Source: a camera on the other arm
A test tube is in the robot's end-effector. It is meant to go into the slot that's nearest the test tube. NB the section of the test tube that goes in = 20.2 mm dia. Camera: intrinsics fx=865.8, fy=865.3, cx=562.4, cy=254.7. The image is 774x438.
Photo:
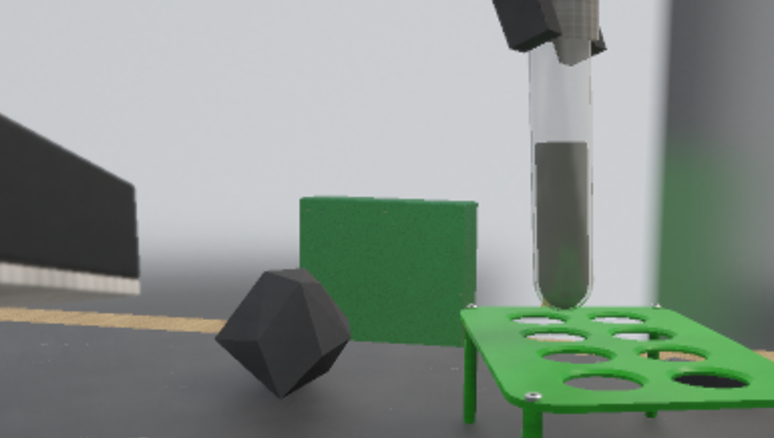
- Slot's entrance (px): [555, 334]
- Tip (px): [564, 310]
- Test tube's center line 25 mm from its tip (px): [562, 237]
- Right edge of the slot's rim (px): [587, 335]
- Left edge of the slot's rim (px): [523, 332]
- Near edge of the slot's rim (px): [555, 340]
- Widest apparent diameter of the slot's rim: 64 px
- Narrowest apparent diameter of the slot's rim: 13 px
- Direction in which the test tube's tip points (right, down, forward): [0.02, 0.98, 0.20]
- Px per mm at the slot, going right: 3.0
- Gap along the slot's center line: 8.2 mm
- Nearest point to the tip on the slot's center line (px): [556, 310]
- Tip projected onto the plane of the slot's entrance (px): [563, 334]
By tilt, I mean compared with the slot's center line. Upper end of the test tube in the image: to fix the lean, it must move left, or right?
right
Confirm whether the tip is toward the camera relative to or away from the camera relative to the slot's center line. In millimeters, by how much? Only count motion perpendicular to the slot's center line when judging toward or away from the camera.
Unclear from this view: probably between 5.0 mm toward and 10.0 mm away. I'd look again from closer, or from another side.
